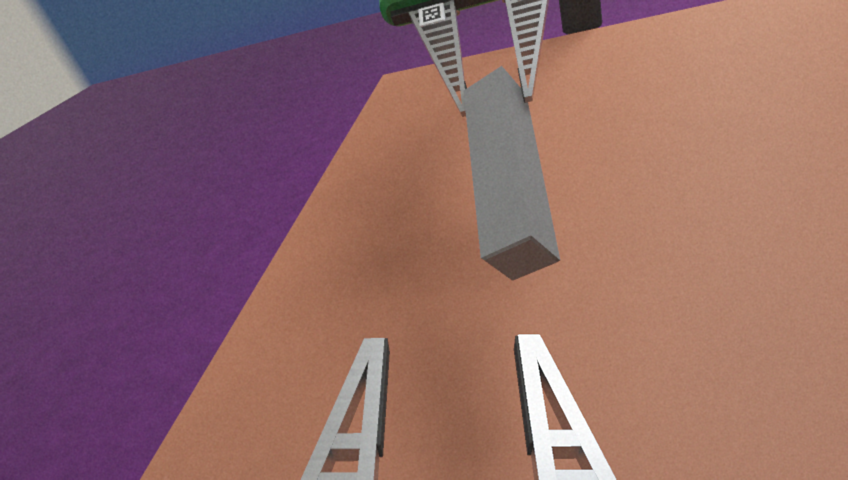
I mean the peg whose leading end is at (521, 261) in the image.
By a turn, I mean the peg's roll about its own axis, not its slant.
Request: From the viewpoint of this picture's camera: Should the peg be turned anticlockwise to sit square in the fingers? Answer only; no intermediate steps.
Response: no

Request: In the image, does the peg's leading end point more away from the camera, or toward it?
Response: toward
